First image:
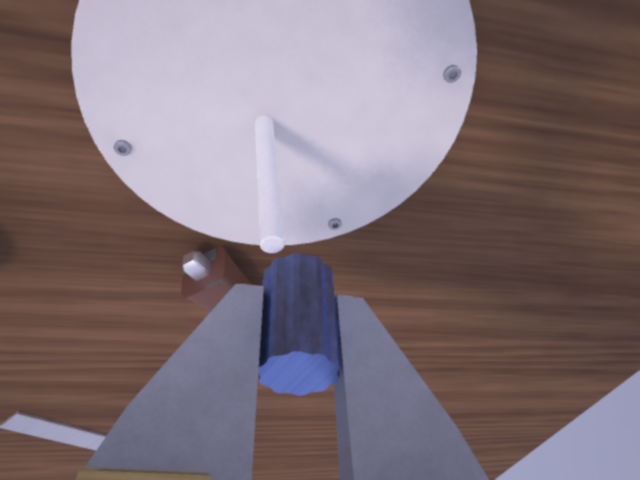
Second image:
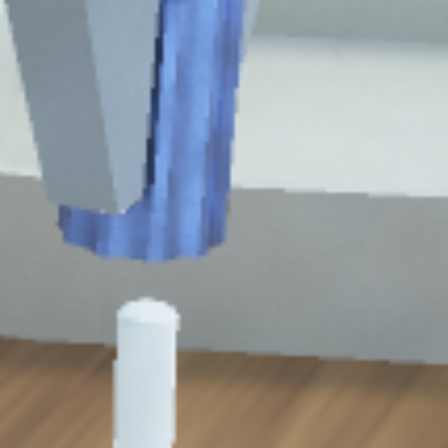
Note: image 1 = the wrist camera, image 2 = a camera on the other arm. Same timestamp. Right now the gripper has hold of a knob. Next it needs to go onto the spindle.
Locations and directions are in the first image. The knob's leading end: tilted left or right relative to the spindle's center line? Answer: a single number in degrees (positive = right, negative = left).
4.7
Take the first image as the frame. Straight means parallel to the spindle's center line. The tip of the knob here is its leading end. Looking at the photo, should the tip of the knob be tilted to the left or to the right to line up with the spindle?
To the left.
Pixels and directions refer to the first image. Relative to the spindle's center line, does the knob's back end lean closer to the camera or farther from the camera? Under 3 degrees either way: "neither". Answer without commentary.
neither
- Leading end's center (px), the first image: [298, 277]
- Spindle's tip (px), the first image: [272, 245]
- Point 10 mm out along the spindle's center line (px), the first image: [274, 278]
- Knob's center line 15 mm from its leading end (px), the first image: [298, 336]
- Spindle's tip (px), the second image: [147, 311]
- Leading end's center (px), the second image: [141, 232]
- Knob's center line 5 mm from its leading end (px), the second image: [144, 179]
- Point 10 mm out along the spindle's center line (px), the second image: [150, 212]
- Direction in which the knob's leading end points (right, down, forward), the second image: [-0.03, 0.90, 0.44]
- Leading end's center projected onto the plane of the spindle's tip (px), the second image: [137, 334]
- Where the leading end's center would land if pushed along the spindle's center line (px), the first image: [294, 244]
